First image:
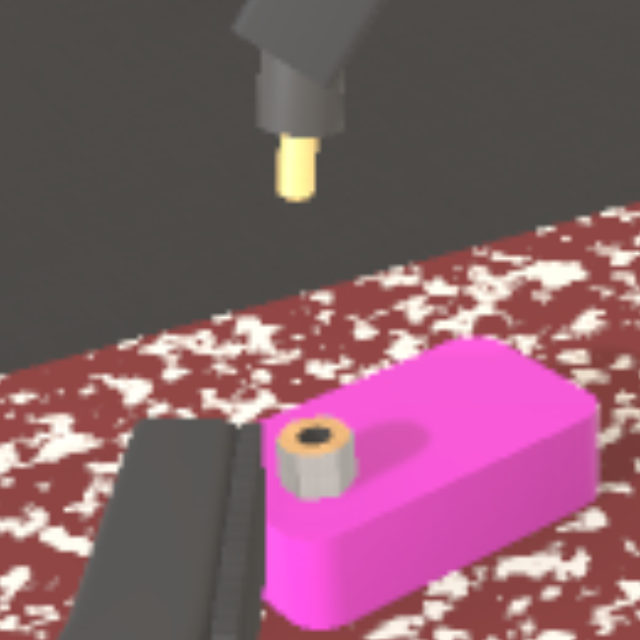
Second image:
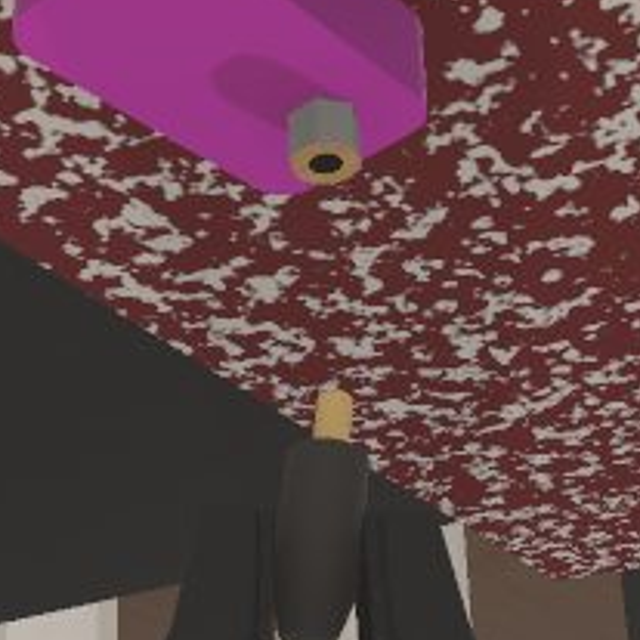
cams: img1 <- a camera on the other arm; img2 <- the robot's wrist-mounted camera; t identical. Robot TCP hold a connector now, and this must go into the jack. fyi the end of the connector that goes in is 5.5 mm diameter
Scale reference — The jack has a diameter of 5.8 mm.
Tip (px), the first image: (295, 196)
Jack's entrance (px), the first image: (314, 436)
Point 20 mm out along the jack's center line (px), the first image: (303, 327)
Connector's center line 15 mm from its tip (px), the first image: (300, 99)
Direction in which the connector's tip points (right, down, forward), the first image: [-0.08, 0.91, 0.41]
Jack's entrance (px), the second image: (325, 163)
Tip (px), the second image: (336, 395)
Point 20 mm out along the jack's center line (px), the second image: (329, 269)
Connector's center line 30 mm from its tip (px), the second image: (315, 574)
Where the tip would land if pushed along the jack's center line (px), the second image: (326, 160)
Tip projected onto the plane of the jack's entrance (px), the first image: (319, 436)

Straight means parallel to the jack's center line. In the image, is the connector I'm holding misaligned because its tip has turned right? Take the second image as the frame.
Yes

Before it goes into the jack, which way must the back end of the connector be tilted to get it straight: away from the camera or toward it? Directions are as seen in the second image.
The back end must be tilted 8° away from the camera.

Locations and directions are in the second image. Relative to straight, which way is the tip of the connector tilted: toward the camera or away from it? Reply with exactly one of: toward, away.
away
